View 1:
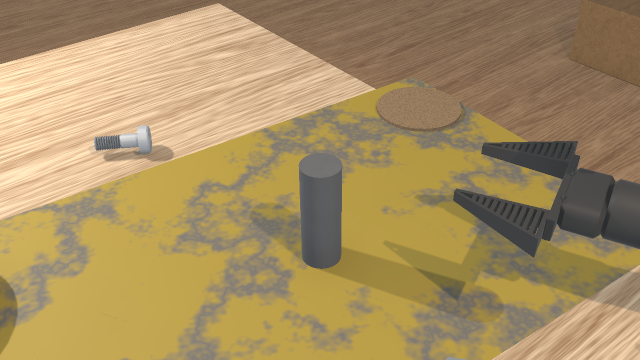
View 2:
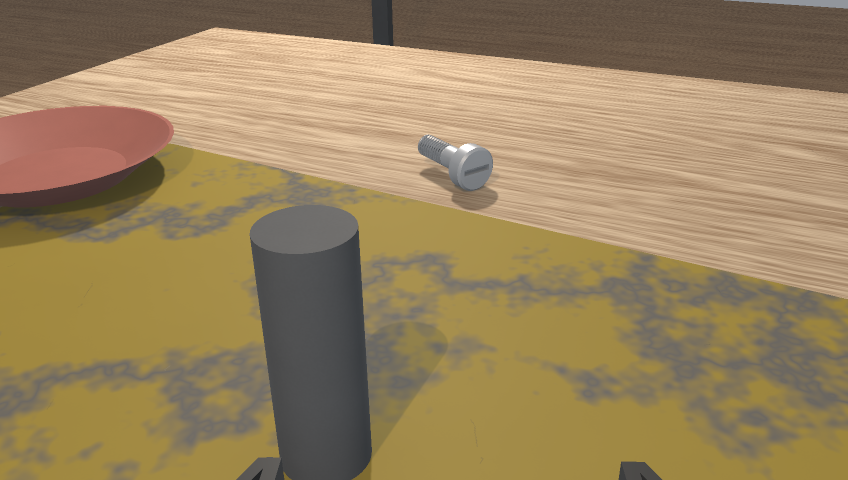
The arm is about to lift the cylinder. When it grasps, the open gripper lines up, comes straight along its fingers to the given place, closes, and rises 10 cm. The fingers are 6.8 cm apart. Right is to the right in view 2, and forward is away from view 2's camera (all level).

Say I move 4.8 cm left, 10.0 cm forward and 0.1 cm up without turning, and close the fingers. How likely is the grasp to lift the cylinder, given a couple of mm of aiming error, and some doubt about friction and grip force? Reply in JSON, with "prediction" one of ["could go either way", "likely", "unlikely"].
{"prediction": "unlikely"}

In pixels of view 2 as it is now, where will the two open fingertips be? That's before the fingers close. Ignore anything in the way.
(184, 240) and (397, 240)
